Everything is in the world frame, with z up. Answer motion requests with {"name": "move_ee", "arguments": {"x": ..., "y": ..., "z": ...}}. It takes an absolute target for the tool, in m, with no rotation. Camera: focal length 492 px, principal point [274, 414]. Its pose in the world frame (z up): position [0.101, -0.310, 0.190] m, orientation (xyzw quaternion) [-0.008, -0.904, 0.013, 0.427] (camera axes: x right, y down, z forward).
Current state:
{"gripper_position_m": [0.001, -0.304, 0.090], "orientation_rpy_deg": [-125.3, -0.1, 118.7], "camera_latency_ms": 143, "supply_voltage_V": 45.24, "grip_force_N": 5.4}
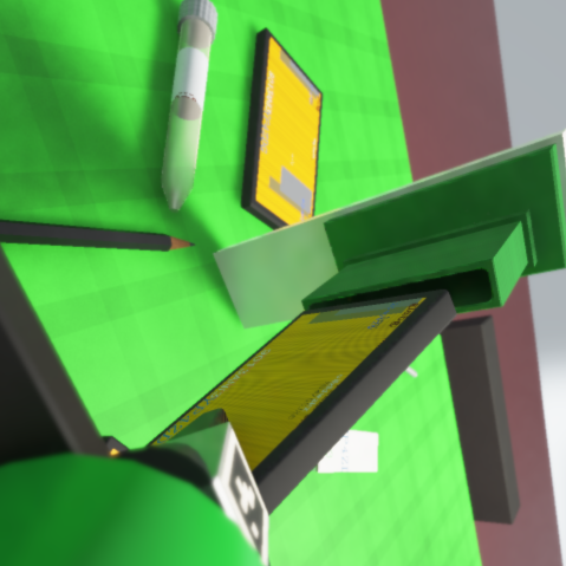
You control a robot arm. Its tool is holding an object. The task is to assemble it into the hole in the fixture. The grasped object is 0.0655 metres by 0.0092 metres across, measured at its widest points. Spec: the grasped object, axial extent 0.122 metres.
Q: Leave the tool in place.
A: {"name": "move_ee", "arguments": {"x": 0.001, "y": -0.304, "z": 0.090}}
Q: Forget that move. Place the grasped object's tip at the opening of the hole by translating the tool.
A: {"name": "move_ee", "arguments": {"x": -0.010, "y": -0.308, "z": 0.092}}
